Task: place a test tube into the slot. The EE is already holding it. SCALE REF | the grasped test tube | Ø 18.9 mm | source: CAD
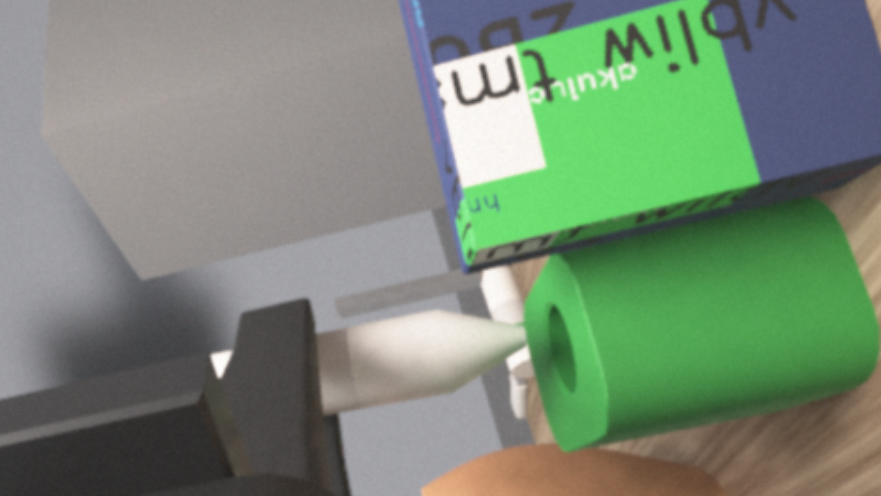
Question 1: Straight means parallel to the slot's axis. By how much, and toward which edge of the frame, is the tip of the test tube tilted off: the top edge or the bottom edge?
2° toward the bottom edge

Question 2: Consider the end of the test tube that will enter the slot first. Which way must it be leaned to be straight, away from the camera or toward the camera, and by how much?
Away from the camera, 6°

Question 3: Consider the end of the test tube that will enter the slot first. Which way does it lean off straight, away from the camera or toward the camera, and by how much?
Toward the camera, 6°

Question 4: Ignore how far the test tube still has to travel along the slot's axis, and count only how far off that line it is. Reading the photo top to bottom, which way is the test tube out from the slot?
Toward the top

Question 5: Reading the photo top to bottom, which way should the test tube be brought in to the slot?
Toward the bottom

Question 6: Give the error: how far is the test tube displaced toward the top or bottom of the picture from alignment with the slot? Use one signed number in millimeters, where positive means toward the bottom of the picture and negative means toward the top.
-4.4 mm
